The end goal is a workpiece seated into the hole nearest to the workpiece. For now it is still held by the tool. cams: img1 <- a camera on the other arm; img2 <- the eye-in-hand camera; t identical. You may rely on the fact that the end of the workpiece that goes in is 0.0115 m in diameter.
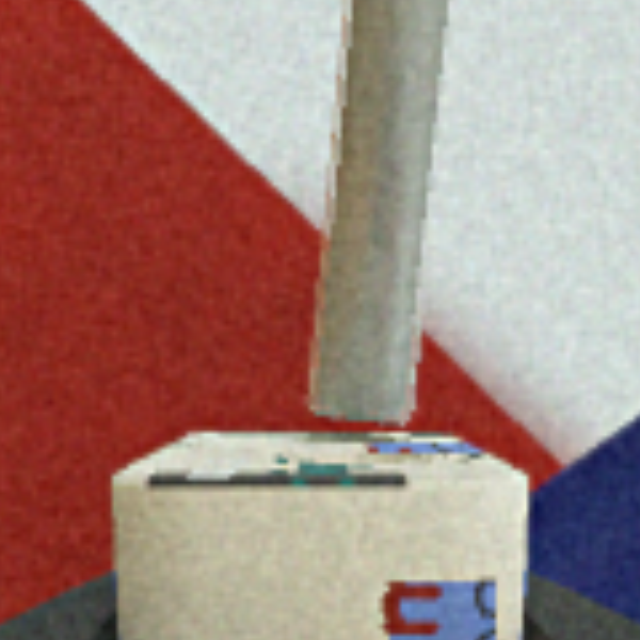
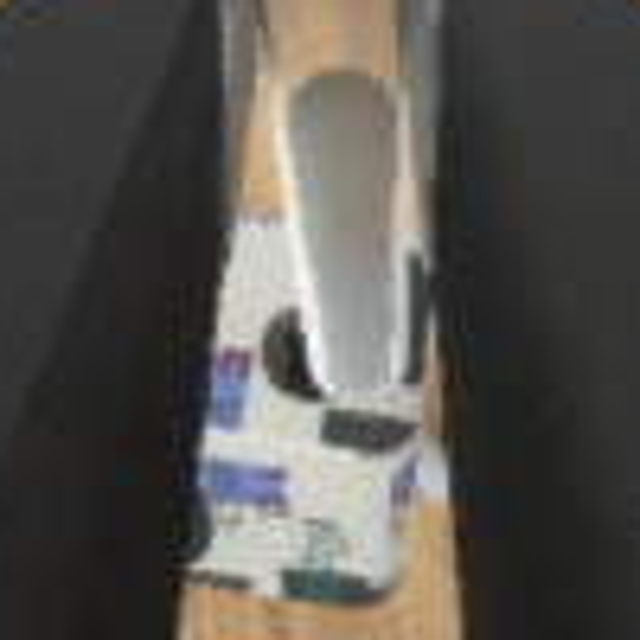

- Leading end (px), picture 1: (358, 417)
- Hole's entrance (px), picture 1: (350, 438)
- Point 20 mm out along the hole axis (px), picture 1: (351, 241)
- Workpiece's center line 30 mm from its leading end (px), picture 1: (387, 128)
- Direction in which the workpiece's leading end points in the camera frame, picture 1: [-0.09, 0.97, 0.22]
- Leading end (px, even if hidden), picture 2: (358, 357)
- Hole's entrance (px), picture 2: (312, 350)
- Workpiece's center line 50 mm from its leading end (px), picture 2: (343, 154)
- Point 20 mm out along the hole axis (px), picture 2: (312, 266)
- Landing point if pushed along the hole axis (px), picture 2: (357, 364)
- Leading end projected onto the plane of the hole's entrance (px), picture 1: (358, 435)
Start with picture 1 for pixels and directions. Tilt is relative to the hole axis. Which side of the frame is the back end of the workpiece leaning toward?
Right
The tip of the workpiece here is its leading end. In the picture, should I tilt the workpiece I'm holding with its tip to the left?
No
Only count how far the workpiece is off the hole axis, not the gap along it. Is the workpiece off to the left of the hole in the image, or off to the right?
It's off to the right.
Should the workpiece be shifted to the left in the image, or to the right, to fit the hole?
It should be shifted to the left.
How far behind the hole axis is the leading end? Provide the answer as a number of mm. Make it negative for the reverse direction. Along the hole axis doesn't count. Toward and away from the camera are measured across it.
5.6
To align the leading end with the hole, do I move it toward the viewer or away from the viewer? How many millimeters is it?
Toward, 5.6 mm
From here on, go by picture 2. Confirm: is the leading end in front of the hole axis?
Yes
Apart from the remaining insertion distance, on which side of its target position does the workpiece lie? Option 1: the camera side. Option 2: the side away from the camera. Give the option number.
1
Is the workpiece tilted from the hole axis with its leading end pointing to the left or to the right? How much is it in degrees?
Right, 3°
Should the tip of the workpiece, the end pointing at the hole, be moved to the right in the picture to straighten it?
No
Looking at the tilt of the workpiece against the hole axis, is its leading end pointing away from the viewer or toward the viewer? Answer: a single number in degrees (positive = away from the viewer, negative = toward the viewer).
5
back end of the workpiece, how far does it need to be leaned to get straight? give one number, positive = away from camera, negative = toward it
+5°
